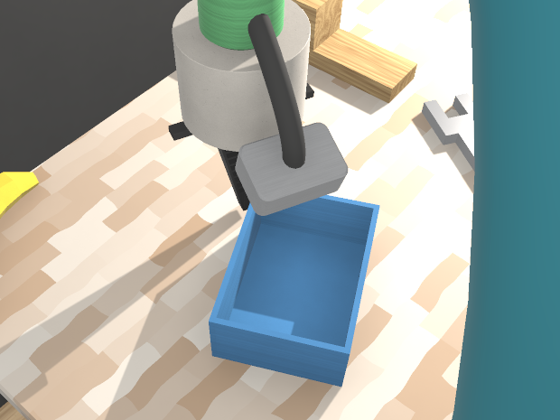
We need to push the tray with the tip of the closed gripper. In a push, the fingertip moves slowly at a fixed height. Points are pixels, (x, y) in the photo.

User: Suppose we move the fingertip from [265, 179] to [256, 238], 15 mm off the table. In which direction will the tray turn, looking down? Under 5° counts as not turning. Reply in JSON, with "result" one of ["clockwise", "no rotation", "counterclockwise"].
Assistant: {"result": "counterclockwise"}
